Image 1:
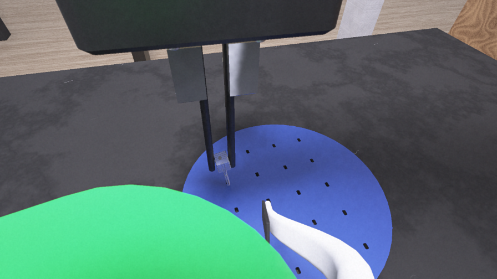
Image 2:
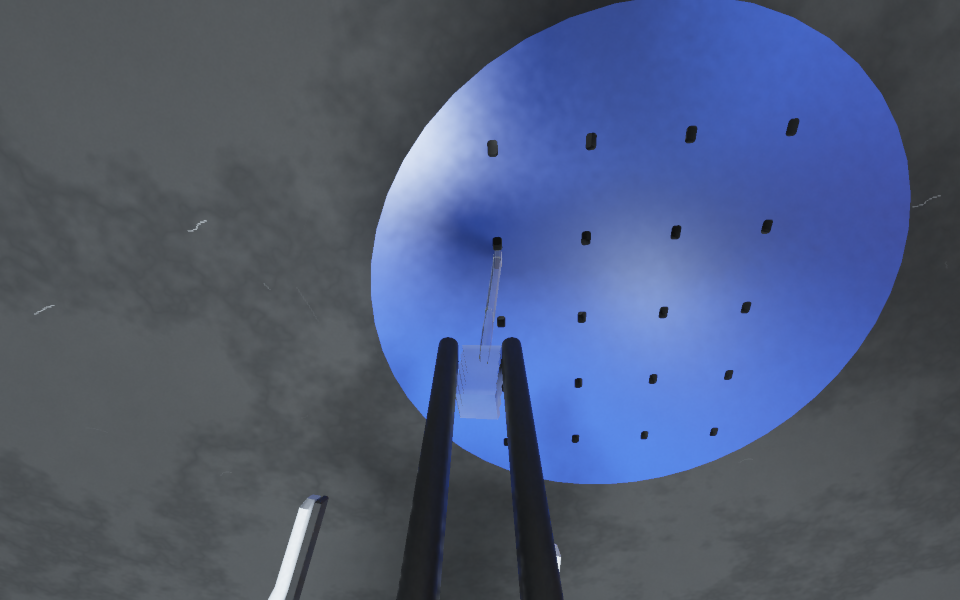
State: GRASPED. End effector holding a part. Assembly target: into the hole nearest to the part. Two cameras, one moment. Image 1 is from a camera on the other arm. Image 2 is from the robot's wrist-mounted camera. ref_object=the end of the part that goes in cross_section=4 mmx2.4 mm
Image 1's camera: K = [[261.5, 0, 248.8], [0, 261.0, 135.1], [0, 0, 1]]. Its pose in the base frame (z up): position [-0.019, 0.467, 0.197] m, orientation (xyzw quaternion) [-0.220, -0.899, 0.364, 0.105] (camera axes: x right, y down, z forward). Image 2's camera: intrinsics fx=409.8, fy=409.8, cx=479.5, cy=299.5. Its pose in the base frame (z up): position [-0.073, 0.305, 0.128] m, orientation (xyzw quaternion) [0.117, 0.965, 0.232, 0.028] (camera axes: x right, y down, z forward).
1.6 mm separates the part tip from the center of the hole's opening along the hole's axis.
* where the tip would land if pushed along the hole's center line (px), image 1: (228, 184)
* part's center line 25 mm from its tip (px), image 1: (225, 173)

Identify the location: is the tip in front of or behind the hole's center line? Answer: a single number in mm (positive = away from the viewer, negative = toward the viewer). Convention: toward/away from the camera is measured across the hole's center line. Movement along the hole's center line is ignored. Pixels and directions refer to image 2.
3.1
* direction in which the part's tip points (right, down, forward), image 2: [0.11, -0.66, 0.74]
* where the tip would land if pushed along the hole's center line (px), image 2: (498, 253)
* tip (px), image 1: (228, 183)

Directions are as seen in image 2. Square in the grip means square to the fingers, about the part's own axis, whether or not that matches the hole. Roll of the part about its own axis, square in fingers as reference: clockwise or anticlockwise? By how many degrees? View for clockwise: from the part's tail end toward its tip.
5.8° anticlockwise

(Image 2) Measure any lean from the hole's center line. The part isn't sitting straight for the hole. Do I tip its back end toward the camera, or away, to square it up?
Toward

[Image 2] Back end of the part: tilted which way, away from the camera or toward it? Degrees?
Away from the camera, 14.1°
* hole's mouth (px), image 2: (497, 243)
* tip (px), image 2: (498, 255)
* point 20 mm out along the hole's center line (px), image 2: (500, 269)
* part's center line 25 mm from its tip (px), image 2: (490, 310)
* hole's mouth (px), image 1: (227, 181)

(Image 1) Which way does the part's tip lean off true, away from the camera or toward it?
Away
